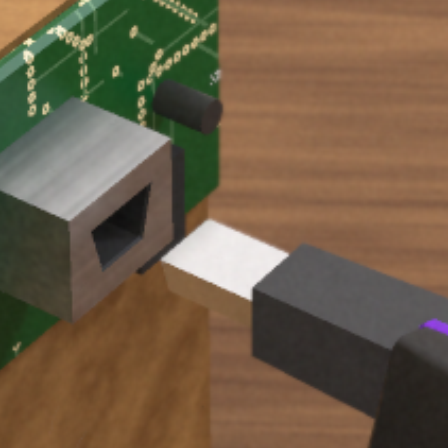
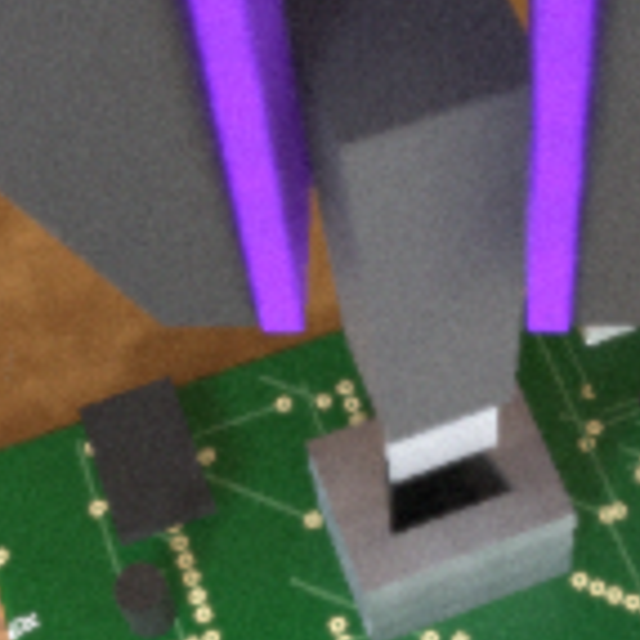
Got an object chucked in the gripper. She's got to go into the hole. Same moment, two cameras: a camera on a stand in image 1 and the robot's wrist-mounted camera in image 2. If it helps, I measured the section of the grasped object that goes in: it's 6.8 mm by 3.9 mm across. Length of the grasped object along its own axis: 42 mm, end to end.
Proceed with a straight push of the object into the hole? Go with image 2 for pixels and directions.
Yes. It's lined up and straight, so push it straight in.
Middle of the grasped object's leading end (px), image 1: (183, 257)
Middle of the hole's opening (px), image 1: (122, 230)
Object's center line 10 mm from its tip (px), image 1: (282, 301)
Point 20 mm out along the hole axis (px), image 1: (317, 318)
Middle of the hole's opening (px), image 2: (439, 477)
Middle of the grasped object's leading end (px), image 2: (432, 437)
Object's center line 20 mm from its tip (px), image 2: (422, 281)
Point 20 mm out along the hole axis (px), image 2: (431, 336)
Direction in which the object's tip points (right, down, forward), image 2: [0.00, 0.52, 0.85]
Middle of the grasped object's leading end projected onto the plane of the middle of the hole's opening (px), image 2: (435, 477)
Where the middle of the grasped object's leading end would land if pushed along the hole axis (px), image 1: (124, 230)
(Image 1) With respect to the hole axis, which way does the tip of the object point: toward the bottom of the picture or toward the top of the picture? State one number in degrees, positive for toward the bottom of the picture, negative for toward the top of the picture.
0.0
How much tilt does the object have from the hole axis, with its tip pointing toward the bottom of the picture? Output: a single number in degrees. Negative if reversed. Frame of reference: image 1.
0.0
